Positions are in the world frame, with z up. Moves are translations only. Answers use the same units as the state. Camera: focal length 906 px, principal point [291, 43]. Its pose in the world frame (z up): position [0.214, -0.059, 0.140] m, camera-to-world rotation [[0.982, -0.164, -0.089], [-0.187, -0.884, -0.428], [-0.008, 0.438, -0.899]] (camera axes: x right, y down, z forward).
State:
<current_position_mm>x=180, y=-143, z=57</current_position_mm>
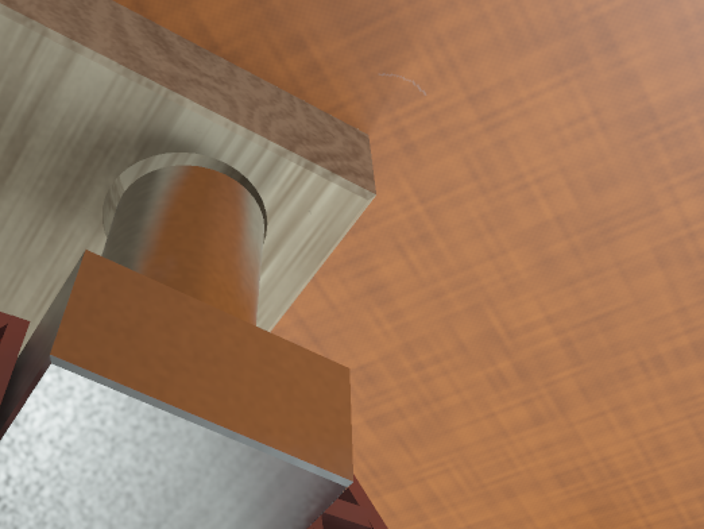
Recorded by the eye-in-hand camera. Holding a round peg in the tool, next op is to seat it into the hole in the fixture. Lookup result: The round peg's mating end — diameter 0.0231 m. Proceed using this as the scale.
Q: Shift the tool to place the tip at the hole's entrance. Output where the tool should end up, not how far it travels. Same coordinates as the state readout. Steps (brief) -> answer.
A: Now at x=180, y=-143, z=57
Move by x=-3, y=-5, z=-8
x: 180 - 3 = 177
y: -143 - 5 = -148
z: 57 - 8 = 49
=> x=177, y=-148, z=49
